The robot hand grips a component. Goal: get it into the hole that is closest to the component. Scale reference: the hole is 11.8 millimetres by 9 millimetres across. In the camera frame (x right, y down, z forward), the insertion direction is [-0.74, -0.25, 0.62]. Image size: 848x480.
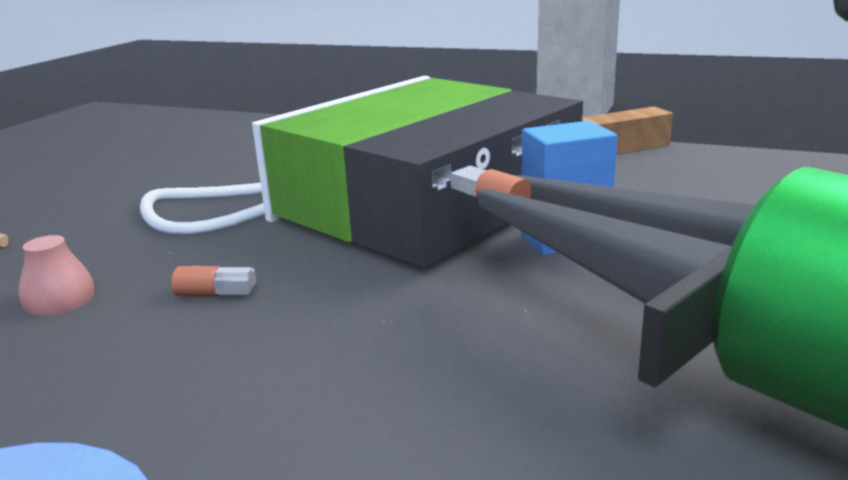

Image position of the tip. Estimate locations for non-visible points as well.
(460, 176)
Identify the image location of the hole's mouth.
(441, 175)
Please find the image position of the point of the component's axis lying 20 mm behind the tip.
(495, 187)
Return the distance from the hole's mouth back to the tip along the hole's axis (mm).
10.9 mm
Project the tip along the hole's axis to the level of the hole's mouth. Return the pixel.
(441, 171)
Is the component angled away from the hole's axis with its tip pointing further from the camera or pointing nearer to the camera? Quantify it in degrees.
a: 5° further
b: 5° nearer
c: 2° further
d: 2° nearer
a
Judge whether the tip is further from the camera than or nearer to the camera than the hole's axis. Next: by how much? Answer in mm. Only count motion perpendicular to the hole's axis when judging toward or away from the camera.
Nearer, 1.1 mm
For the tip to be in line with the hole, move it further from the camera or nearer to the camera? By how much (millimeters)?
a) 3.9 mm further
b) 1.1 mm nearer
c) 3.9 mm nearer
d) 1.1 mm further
d
